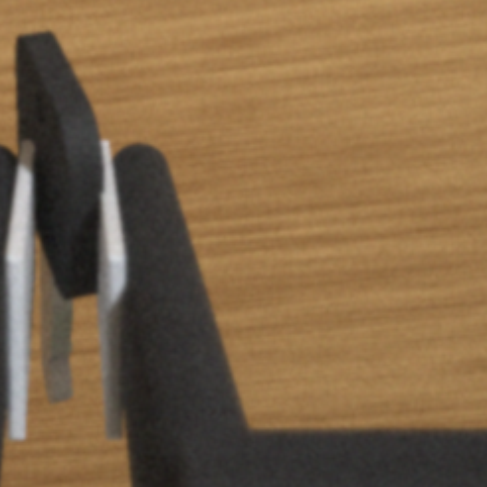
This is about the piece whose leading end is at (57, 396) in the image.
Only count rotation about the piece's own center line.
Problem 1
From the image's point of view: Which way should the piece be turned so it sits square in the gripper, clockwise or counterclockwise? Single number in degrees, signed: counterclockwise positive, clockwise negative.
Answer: -15
